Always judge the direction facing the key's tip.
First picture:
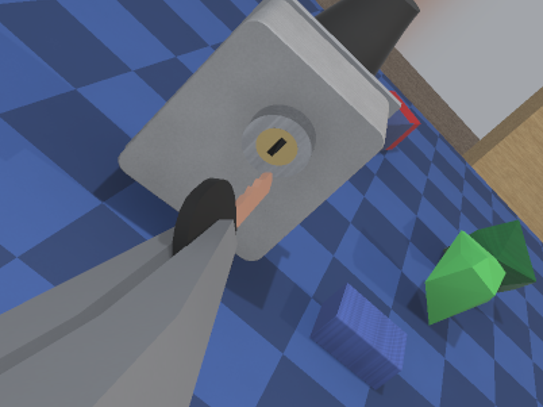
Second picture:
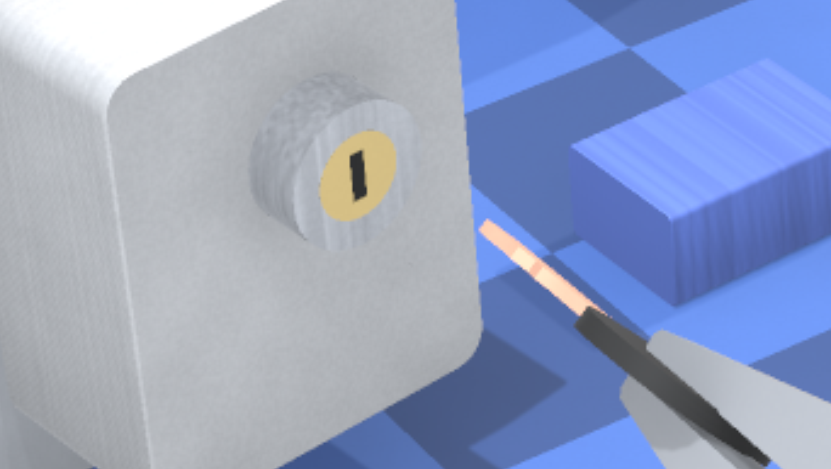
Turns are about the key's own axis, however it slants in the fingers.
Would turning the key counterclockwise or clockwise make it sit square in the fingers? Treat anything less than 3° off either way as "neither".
Clockwise
